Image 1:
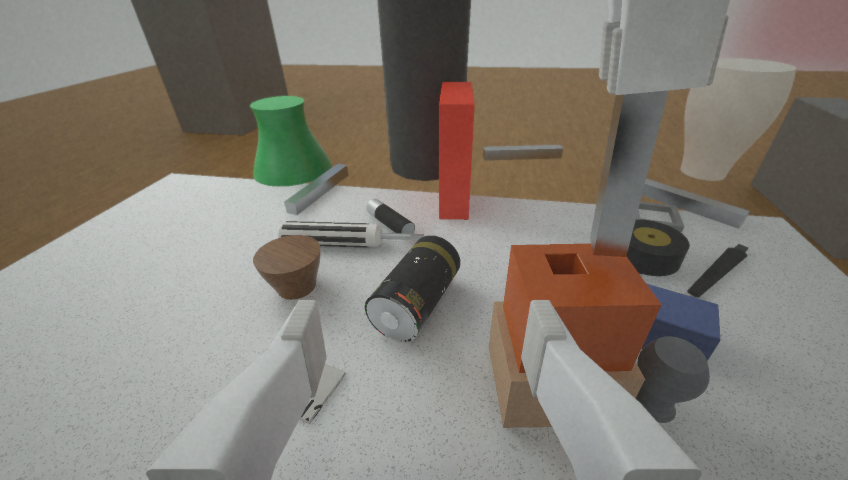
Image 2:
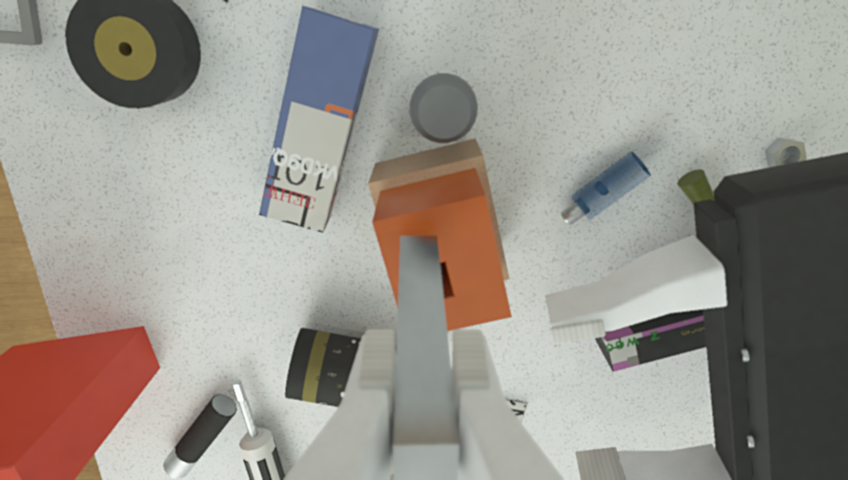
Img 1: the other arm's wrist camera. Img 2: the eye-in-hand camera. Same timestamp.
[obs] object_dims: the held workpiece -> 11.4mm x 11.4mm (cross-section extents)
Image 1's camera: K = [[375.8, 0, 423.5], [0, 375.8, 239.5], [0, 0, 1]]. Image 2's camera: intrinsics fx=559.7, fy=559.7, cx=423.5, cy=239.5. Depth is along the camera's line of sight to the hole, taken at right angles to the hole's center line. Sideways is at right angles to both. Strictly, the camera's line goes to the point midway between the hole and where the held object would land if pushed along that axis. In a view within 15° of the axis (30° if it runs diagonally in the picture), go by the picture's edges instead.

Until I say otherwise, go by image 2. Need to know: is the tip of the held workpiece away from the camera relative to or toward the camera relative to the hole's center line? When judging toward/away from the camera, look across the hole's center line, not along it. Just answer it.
Toward
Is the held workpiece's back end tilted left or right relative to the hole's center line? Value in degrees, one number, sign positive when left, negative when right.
-1
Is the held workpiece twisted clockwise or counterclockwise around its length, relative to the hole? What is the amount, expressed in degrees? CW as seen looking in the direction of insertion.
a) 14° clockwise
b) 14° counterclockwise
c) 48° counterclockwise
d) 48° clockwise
a
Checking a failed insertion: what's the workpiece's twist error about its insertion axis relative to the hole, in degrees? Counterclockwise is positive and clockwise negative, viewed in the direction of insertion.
-14°
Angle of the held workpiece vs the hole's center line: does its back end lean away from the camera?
Yes
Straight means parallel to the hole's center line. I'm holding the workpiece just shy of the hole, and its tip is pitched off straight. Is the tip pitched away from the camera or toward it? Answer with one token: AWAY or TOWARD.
TOWARD
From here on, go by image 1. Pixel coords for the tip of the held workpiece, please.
(607, 247)
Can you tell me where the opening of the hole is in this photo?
(565, 263)
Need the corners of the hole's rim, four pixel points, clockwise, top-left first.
(545, 253), (576, 253), (587, 273), (554, 274)
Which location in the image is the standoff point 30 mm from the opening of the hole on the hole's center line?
(581, 196)
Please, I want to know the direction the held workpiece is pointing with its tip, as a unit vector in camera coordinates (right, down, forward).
[0.11, 0.82, 0.57]
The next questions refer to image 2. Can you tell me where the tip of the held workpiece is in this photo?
(418, 252)
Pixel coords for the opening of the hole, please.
(430, 283)
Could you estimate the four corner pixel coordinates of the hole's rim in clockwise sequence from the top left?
(407, 270), (445, 261), (454, 296), (417, 304)
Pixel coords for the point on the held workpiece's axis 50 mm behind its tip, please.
(422, 348)
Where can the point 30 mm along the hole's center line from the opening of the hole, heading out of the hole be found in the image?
(432, 328)
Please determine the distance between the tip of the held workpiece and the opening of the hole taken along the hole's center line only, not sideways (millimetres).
7 mm
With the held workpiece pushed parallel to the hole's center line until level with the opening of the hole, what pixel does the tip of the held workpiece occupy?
(418, 243)
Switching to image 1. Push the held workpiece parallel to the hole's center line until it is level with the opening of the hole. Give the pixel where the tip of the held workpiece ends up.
(602, 261)
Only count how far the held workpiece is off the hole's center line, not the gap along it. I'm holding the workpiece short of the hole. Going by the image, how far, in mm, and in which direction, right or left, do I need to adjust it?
13 mm, left
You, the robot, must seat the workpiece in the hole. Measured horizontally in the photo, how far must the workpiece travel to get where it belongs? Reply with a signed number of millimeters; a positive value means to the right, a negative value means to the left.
-13 mm
